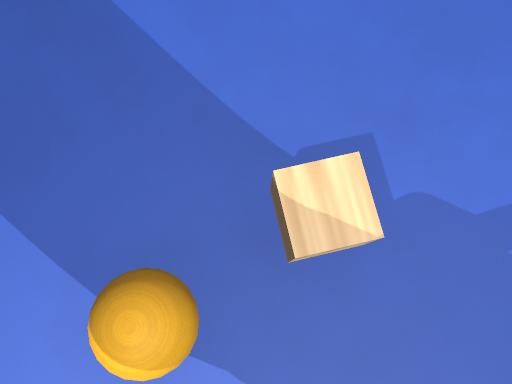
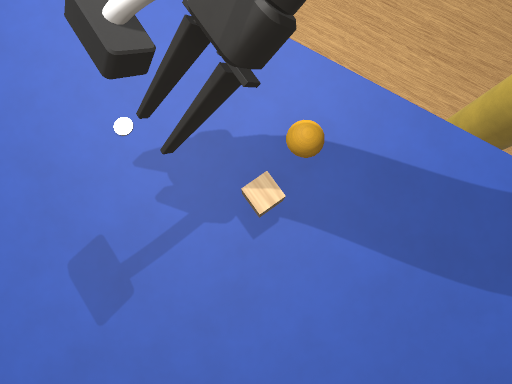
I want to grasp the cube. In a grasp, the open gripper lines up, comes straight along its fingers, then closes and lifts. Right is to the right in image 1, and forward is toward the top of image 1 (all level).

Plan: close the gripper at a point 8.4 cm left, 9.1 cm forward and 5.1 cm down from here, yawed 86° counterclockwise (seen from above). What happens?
A finger hits the table on the way in.
